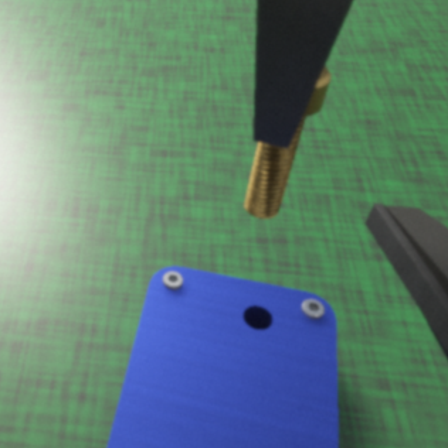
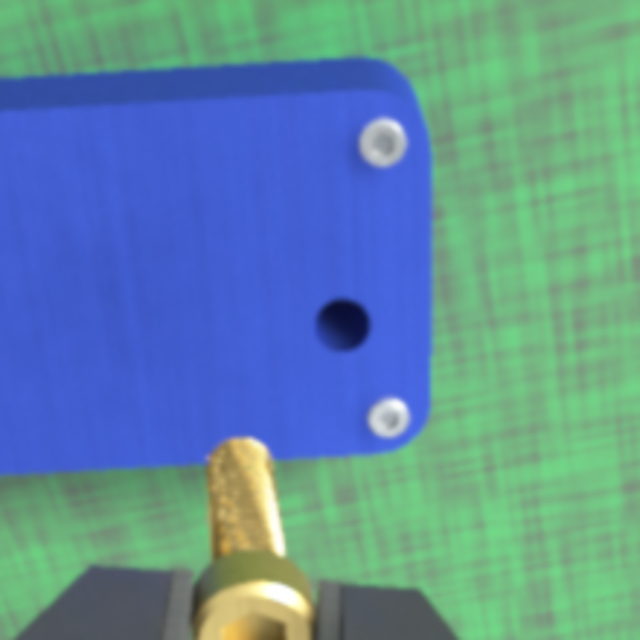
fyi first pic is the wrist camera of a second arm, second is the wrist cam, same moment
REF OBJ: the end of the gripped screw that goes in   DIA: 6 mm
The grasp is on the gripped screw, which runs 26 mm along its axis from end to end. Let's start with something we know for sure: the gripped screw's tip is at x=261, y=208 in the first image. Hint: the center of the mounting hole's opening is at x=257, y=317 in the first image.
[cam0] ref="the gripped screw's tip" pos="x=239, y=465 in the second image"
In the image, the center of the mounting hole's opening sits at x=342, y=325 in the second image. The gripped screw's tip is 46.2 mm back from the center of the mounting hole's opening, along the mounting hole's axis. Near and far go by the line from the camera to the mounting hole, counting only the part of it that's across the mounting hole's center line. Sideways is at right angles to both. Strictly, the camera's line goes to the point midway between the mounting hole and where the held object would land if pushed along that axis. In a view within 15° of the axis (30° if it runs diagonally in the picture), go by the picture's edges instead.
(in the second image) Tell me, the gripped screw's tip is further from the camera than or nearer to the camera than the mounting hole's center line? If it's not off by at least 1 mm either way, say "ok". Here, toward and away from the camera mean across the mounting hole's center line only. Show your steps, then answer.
The second image: tip at x=239, y=465, mounting hole at x=342, y=325
The first image: tip at x=261, y=208, mounting hole at x=257, y=317
Let g be the gap along the axis, d the offset away from the second image's camera, and s the offset to the right in the second image
s ≈ -10.9 mm
In the second image it looks 11.2 mm out along the axis: 0.39 g + 0.92 d + 0.08 s = 11.2
In the first image it looks 17.9 mm out along the axis: 0.59 g + 0.1 d + 0.8 s = 17.9
Solving: g = 46.2 mm, d = -6.5 mm
Final answer: nearer

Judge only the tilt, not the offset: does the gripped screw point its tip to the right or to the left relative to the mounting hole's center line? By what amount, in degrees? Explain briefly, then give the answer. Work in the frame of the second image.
Tip at x=239, y=465
20 mm back along its center line: x=250, y=591
If it were straight, that would be at x=231, y=591
The difference has a component of 19.1 px to the right
At about 12.99 px/mm, that's 19.1 / 12.99 = 1.5 mm
Its tail end leans asin(1.5 / 20) = 4° that way, so its tip points to the left
Final answer: left, 4°
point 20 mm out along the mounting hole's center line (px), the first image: x=274, y=264
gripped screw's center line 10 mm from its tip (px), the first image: x=273, y=161
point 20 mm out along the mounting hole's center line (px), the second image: x=349, y=398
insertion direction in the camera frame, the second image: [-0.02, -0.59, 0.81]
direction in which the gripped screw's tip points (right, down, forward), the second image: [-0.09, -0.59, 0.80]
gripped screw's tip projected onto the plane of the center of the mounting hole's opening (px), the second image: x=250, y=277
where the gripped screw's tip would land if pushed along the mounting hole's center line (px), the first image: x=224, y=349
